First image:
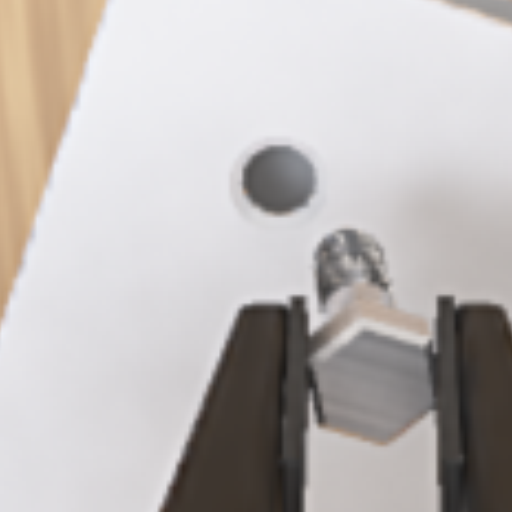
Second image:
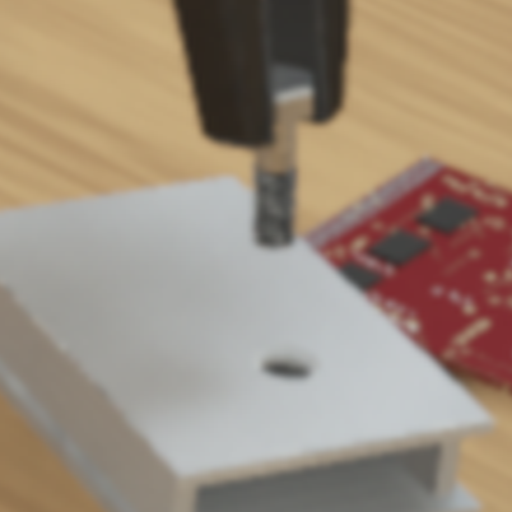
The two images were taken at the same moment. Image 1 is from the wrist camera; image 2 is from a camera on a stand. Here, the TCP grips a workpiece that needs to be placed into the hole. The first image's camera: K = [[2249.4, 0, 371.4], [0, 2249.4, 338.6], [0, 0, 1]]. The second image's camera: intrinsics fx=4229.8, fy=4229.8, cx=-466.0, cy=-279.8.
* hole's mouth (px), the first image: [279, 184]
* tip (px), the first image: [347, 259]
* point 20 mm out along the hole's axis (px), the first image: [278, 252]
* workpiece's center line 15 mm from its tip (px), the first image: [363, 336]
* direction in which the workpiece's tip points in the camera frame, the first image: [-0.09, -0.42, 0.90]
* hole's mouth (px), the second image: [286, 361]
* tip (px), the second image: [274, 240]
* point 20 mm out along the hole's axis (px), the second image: [304, 231]
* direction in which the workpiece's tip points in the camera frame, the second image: [0.05, 0.93, 0.36]
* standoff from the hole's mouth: 0.0203 m
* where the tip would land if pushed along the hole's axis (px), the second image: [256, 373]
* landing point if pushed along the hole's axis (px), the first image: [341, 189]

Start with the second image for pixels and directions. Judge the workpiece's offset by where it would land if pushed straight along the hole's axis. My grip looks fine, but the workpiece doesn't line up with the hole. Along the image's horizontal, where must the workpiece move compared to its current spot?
To the right of it.

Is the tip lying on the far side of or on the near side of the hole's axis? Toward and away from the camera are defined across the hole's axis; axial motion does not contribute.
near side
